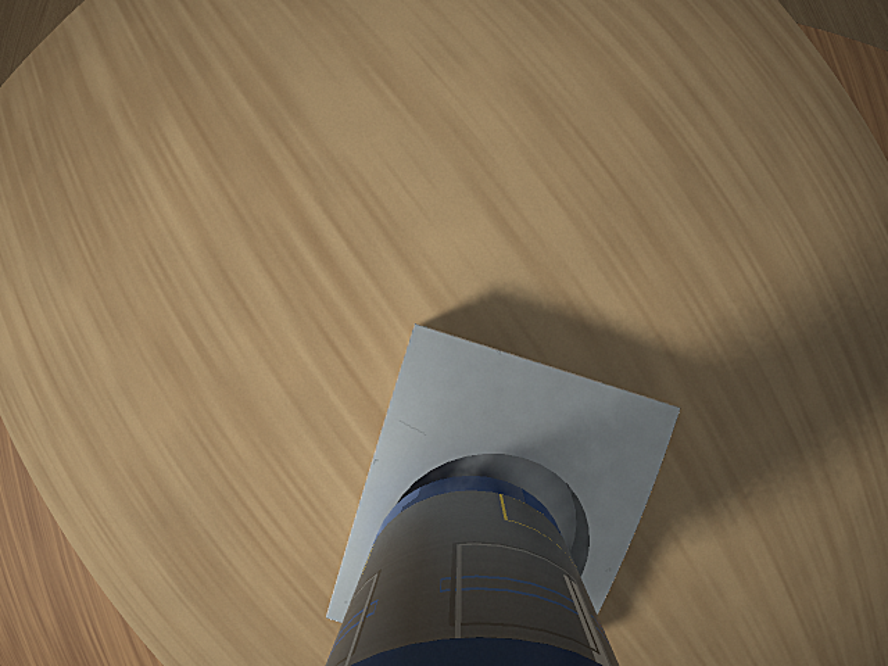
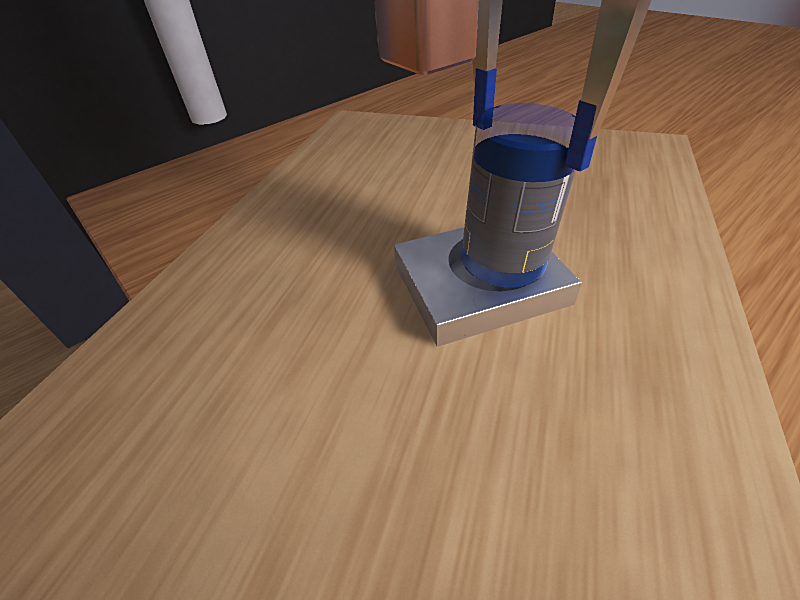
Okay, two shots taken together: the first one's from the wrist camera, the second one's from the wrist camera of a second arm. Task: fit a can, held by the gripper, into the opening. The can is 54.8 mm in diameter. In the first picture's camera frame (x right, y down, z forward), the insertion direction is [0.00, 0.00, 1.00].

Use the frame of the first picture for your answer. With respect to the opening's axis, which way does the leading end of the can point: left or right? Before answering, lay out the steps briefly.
Leading end at x=468, y=560
30 mm back along its center line: x=470, y=619
If it were straight, that would be at x=474, y=616
The difference has a component of 5.3 px left
At about 4.31 px/mm, that's 5.3 / 4.31 = 1.2 mm
Its back end leans asin(1.2 / 30) = 2° that way, so its leading end points right
Answer: right
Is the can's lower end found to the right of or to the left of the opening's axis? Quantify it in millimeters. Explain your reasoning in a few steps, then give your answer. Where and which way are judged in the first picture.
Leading end at x=468, y=560, opening at x=488, y=552
Gap along the axis ≈ 1.5 mm
Pushed straight in, it lands at x=468, y=558
Its miss has a component of 20.0 px left
Scale that way ≈ 3.45 px/mm
Offset = 20.0 / 3.45 = 5.8 mm
Answer: left, 5.8 mm
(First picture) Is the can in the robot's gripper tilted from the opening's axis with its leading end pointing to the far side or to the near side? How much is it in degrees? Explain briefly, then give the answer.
If it were straight, the can would be seen about 27° from end-on
It's seen about 29° from end-on
Its back end leans 29 - 27 = 2° to the far side, so its leading end points to the near side
Answer: near side, 2 degrees
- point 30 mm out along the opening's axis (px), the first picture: x=498, y=605
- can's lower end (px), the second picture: x=502, y=260
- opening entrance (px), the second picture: x=494, y=259
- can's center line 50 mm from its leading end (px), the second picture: x=516, y=193
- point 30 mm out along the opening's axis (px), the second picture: x=499, y=221
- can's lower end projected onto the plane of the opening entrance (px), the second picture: x=502, y=262
